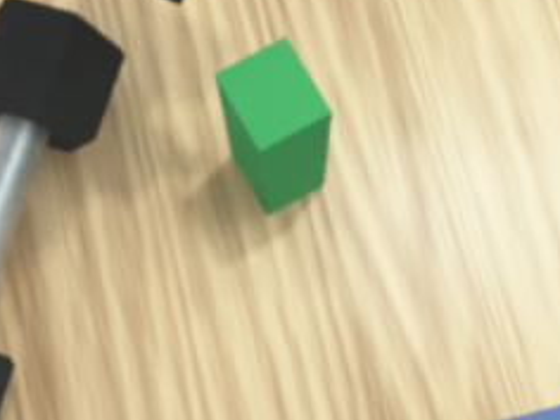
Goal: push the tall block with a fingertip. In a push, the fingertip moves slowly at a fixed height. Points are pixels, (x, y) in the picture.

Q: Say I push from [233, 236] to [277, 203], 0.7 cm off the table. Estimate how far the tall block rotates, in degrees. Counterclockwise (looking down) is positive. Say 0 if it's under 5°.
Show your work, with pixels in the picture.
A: In the picture, it goes mostly right.
The center of mass is at [275, 136]. Projected to the push's height, it's at [277, 165].
The push's line passes below the center of mass.
Pushing right, below the center of mass, turns it counterclockwise.
Answer: 24
